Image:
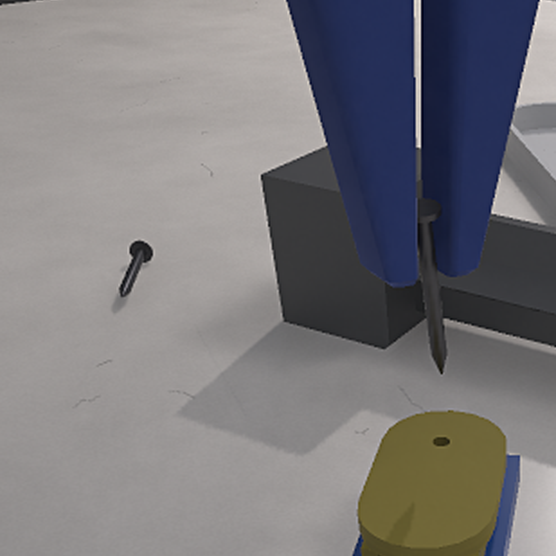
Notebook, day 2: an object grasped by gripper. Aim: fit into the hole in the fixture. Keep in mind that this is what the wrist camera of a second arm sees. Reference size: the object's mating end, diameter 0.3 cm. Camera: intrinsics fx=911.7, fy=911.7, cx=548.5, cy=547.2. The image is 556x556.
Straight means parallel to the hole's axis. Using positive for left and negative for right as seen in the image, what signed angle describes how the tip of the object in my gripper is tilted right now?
-4°

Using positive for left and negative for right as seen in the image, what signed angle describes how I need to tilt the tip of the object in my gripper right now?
4°

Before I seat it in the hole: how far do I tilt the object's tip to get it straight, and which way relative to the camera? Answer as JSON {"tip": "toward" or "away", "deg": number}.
{"tip": "toward", "deg": 6}

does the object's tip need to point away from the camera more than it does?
no

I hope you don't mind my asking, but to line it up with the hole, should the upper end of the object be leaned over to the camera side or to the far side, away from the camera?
Far side
